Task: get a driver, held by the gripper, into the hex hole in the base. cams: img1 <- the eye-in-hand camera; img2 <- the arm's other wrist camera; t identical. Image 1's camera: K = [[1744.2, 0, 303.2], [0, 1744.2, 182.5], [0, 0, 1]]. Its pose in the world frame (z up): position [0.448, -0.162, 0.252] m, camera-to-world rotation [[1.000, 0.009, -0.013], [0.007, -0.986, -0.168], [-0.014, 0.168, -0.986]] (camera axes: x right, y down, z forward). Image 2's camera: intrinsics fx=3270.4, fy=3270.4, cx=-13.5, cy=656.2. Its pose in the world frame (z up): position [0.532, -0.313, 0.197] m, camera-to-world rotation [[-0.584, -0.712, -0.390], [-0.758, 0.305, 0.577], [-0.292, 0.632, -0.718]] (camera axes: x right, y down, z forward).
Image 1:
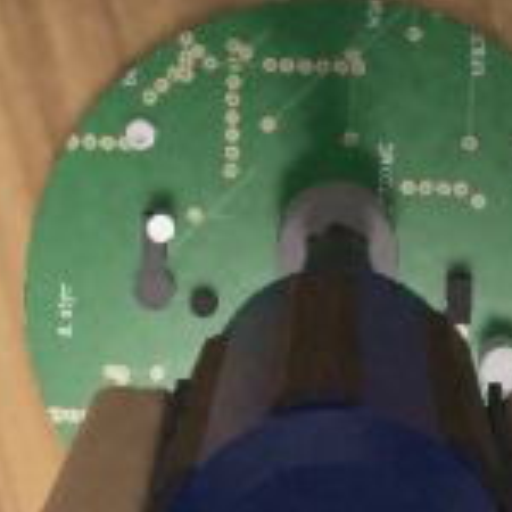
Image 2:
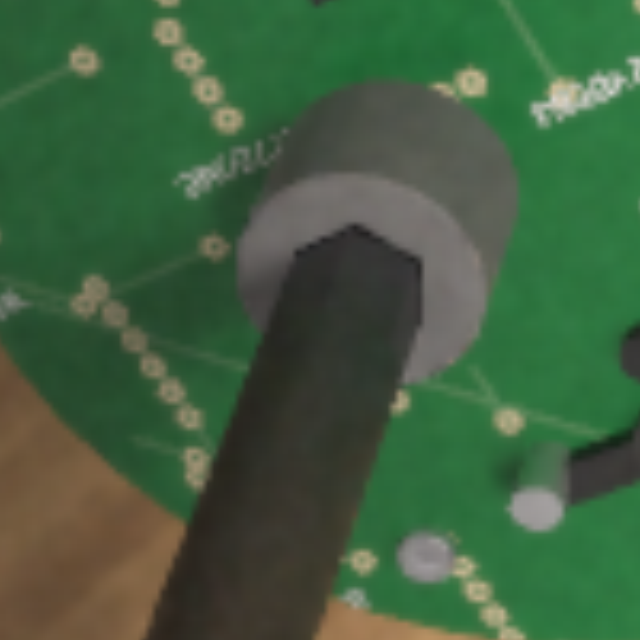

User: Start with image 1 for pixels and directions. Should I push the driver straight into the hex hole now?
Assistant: Yes. It's lined up and straight, so guide it straight in.
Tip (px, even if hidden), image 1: (338, 258)
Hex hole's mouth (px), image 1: (337, 257)
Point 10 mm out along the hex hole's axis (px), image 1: (337, 273)
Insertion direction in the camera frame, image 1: [0.01, -0.17, 0.99]
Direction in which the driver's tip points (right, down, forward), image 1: [0.02, -0.17, 0.98]
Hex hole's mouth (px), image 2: (358, 287)
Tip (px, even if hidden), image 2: (358, 286)
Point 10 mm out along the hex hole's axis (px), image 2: (326, 371)
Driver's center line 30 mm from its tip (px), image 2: (258, 561)
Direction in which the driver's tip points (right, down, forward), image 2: [0.28, -0.64, 0.72]
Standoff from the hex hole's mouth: 0.2 mm
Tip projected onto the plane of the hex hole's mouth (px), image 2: (358, 285)
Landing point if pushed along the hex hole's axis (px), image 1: (338, 258)
